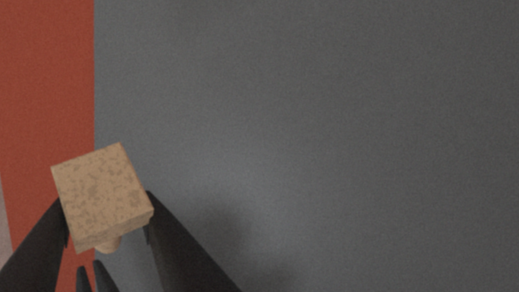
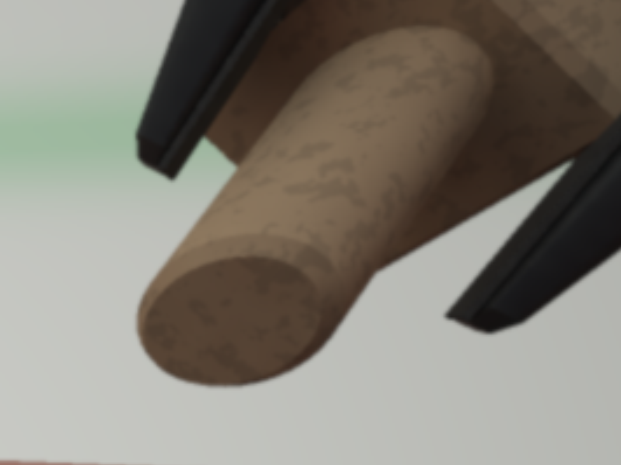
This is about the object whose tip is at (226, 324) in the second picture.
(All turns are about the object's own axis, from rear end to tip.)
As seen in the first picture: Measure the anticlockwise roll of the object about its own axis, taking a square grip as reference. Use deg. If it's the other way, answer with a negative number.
19

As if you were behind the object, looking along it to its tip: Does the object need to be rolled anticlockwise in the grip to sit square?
no
